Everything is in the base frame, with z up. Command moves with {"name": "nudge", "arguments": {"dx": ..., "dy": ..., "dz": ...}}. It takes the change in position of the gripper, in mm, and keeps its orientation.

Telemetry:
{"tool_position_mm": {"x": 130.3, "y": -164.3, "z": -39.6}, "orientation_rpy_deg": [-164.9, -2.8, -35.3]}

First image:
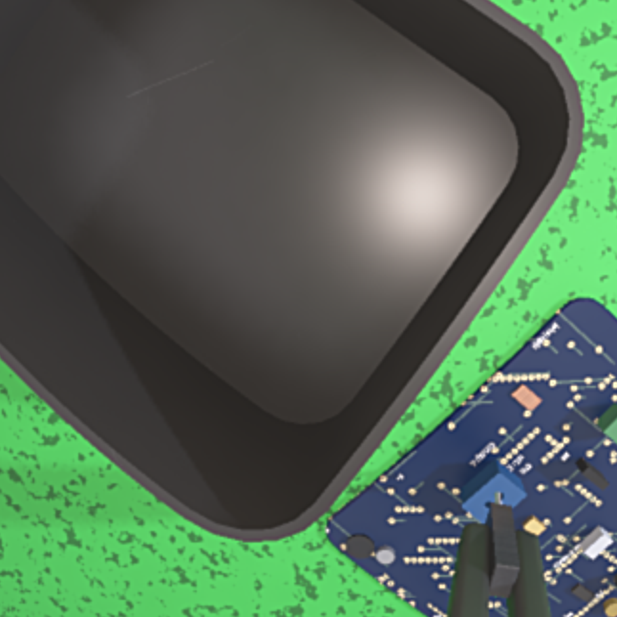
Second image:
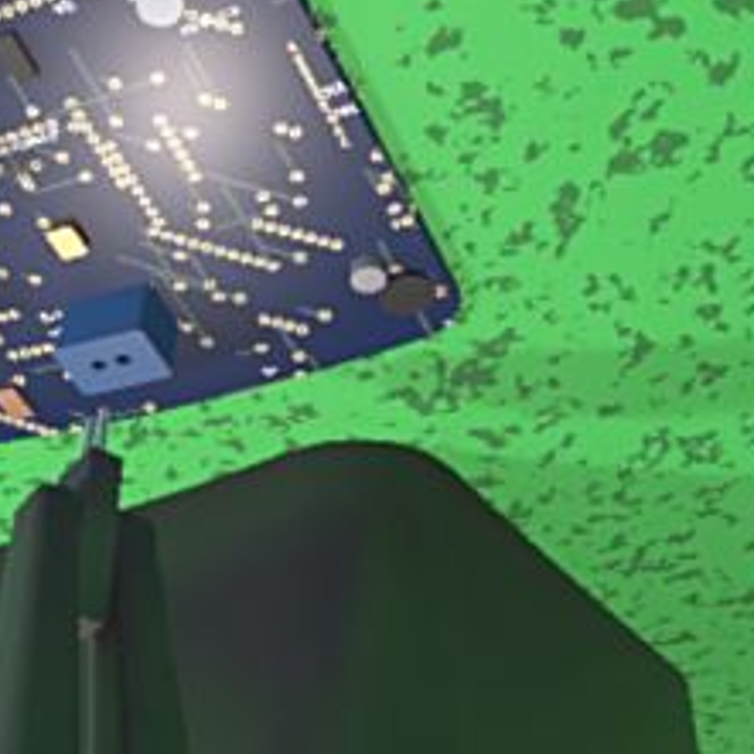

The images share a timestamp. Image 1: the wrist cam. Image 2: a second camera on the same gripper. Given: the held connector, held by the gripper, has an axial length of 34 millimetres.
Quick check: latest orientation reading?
[-164.9, -2.8, -35.3]
